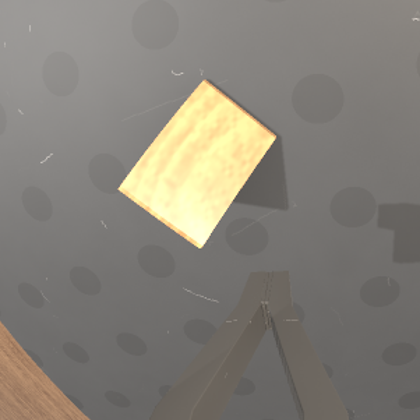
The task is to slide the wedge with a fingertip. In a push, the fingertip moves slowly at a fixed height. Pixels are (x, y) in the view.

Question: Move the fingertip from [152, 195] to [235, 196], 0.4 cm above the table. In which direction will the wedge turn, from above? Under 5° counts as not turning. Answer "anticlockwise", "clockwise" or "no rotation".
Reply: anticlockwise
